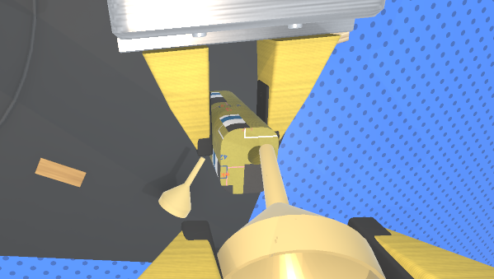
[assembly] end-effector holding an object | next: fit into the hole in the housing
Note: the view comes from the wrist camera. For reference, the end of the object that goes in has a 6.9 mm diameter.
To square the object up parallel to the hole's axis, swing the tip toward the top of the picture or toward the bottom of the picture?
down
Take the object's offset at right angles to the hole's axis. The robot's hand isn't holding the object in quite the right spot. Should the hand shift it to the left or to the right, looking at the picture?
It should shift it to the left.
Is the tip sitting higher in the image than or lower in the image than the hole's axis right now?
higher
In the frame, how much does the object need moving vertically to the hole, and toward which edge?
3.5 mm, toward the bottom edge
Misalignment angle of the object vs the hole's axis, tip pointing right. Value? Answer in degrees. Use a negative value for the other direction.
10
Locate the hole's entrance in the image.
(257, 155)
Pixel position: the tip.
(266, 150)
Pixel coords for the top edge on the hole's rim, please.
(258, 145)
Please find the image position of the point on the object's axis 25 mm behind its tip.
(274, 189)
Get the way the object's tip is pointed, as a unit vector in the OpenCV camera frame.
[0.11, -0.59, 0.80]
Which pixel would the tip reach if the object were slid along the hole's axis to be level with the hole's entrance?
(263, 147)
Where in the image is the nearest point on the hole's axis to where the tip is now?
(260, 158)
